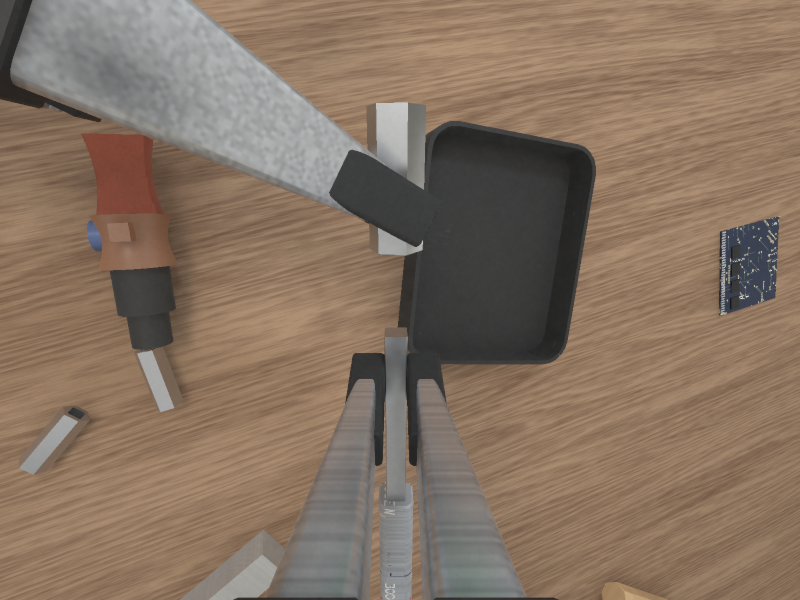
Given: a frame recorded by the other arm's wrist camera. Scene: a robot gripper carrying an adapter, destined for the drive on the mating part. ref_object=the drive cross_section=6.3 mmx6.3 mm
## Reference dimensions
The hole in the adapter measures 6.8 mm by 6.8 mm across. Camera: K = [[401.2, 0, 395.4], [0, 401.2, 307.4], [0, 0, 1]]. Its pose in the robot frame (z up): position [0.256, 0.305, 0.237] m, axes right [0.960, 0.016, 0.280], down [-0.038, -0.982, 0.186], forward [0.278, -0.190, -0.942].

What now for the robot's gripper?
Twist the adapter 22 deg clockwise, as seen from its rear end. Then slide it straight on.
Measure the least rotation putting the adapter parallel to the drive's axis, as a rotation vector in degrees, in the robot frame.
[0, 0, 0]
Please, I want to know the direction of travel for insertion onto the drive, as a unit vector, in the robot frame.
[0.07, -0.98, -0.17]
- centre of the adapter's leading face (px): (395, 250)
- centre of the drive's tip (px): (395, 332)
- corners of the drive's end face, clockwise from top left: (384, 327), (406, 327), (407, 337), (384, 337)
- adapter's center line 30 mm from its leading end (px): (395, 123)
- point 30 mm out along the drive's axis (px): (395, 224)
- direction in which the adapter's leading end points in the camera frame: [0.00, 0.93, 0.36]
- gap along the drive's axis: 23 mm
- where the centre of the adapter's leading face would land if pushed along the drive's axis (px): (395, 332)
